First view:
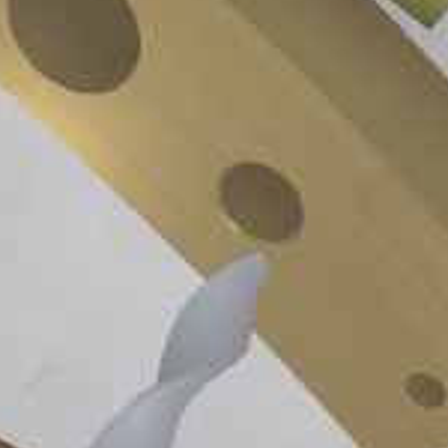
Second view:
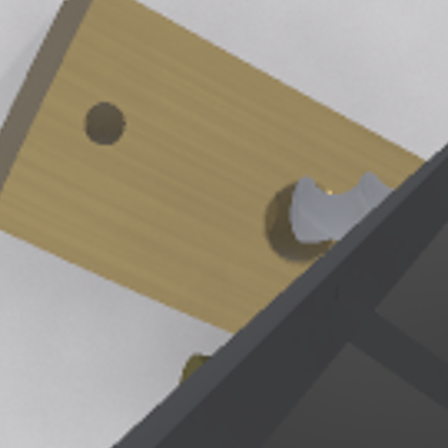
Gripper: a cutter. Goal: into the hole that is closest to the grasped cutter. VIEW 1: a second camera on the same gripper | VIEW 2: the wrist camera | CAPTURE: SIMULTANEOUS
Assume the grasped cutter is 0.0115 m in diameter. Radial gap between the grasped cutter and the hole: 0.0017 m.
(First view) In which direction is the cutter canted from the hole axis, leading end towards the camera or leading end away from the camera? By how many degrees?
Towards, 3°

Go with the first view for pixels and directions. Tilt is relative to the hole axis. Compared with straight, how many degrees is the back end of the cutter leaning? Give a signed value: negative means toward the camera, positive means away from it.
+3°

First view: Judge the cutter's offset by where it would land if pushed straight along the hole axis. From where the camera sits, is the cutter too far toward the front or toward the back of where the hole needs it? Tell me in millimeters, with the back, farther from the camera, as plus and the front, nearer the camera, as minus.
+2.0 mm

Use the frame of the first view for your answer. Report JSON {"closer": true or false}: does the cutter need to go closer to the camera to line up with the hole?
{"closer": true}
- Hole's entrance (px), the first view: (259, 204)
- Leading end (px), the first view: (249, 274)
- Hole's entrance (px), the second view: (303, 223)
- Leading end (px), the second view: (304, 209)
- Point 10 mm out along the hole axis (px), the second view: (325, 228)
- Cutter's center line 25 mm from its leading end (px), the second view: (358, 209)
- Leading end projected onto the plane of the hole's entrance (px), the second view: (277, 204)
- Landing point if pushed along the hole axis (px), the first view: (281, 235)

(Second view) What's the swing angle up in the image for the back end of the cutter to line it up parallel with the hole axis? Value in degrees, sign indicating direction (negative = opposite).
-3

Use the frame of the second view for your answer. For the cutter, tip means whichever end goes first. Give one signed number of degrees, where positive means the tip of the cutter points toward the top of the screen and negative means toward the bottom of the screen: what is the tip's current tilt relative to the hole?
-3

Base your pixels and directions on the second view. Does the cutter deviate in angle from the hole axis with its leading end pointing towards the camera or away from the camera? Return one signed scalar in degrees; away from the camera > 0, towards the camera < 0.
5

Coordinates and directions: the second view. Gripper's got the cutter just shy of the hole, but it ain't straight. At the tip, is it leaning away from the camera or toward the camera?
Away
